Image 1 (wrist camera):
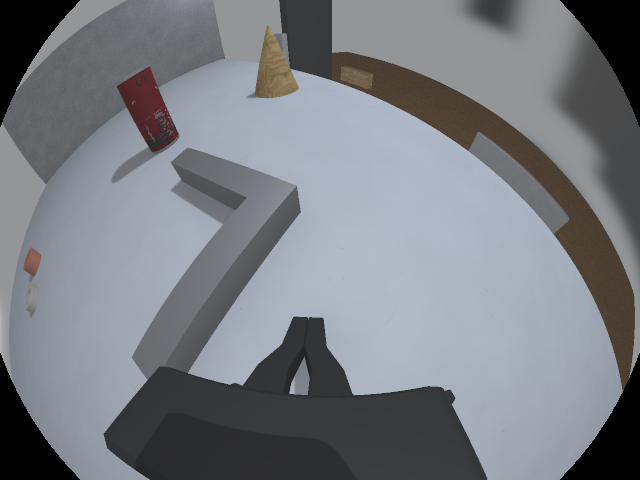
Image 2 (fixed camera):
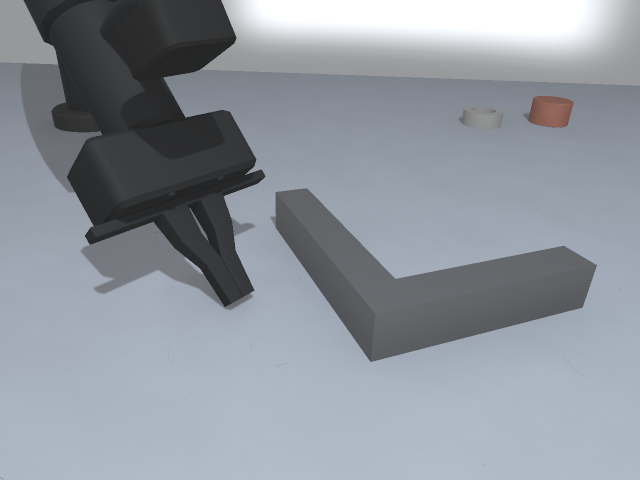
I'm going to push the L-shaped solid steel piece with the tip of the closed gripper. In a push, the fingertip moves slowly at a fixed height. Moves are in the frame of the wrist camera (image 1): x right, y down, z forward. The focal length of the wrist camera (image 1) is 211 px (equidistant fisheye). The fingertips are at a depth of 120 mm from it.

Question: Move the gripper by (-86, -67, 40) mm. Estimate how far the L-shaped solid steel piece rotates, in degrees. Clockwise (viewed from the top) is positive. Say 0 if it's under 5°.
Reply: 0
